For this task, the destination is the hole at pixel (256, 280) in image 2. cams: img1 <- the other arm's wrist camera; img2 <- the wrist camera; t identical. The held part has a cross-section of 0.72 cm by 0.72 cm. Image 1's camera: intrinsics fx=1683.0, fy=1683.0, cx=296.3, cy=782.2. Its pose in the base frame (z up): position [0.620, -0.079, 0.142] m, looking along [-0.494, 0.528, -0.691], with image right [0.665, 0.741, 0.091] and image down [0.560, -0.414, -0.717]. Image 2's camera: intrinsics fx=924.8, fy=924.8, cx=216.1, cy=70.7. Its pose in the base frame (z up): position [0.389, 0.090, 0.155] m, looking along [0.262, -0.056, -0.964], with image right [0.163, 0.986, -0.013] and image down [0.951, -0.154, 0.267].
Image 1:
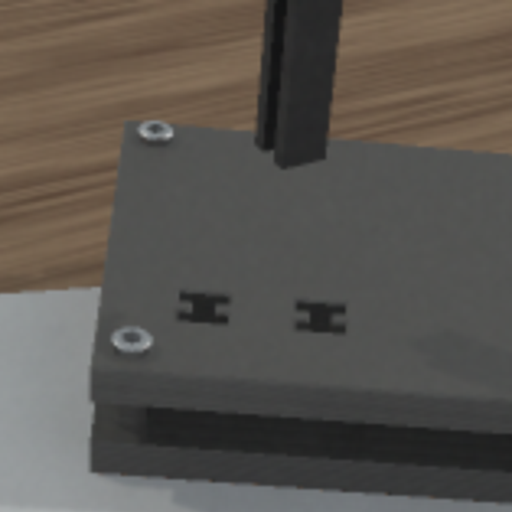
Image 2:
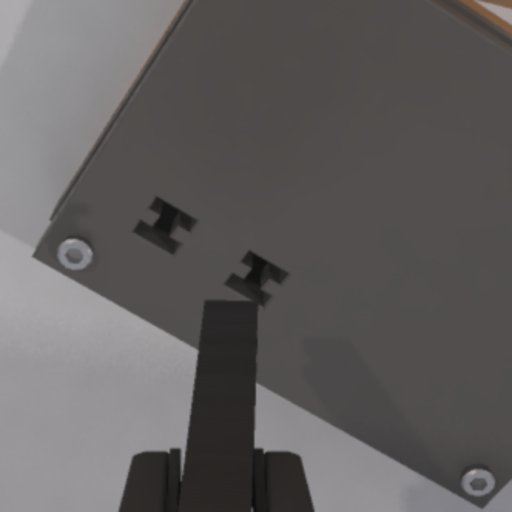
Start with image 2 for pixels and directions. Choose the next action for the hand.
Roll the held part 32° clockwise, as seen from its tail end. Move the held part 3 mm to the right and 7 mm away from the viewer. Then slide it straight in.
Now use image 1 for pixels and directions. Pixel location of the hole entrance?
(320,316)
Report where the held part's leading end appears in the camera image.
(289,152)
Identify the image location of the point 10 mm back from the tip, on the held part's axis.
(296,83)
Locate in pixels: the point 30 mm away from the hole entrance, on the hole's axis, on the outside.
(343,123)
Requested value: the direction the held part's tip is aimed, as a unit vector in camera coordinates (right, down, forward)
[-0.09, 0.65, 0.75]
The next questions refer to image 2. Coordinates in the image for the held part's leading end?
(231,323)
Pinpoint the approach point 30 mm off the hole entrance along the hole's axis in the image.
(251,406)
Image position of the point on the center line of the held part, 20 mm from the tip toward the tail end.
(223,426)
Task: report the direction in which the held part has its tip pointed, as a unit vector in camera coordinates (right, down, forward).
[0.06, -0.34, 0.94]
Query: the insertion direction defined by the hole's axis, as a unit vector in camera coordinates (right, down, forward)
[0.06, -0.34, 0.94]
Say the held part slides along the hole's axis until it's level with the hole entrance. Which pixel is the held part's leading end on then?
(237,238)
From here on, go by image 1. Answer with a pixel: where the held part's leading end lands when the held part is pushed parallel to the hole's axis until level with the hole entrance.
(276,293)
